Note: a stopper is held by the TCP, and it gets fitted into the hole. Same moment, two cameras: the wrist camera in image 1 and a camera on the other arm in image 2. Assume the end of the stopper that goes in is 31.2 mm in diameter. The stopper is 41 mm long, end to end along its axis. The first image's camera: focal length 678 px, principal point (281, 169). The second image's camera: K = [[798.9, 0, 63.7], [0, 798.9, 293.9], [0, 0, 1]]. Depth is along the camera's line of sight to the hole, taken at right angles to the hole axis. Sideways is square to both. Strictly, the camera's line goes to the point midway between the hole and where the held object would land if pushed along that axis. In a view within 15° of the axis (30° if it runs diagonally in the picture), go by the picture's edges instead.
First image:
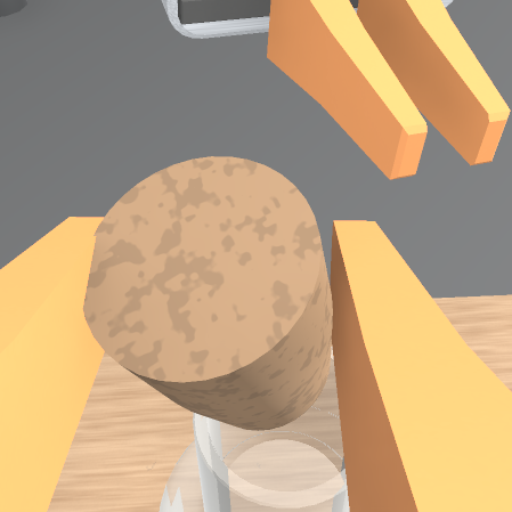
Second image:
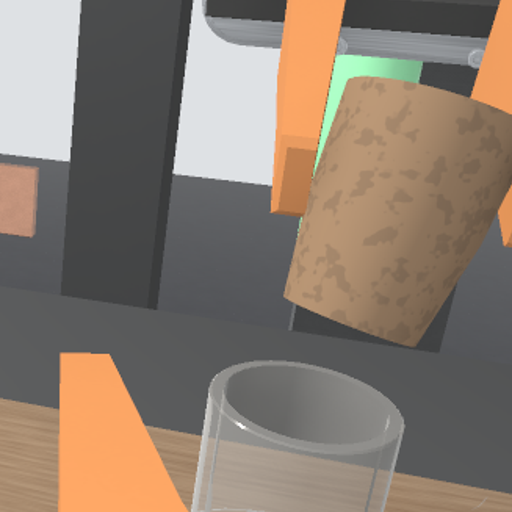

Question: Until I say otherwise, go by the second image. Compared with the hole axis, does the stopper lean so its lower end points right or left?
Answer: Left

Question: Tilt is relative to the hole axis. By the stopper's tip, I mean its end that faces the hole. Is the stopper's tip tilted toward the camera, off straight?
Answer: Yes.
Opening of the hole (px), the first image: (286, 411)
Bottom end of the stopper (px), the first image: (262, 359)
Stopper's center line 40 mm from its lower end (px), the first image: (200, 261)
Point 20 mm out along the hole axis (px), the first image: (288, 353)
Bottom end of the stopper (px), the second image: (347, 320)
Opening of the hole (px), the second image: (304, 401)
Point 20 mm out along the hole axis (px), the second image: (323, 307)
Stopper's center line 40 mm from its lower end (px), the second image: (434, 114)
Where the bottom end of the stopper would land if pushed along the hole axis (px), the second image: (329, 406)
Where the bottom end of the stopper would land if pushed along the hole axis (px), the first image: (262, 412)
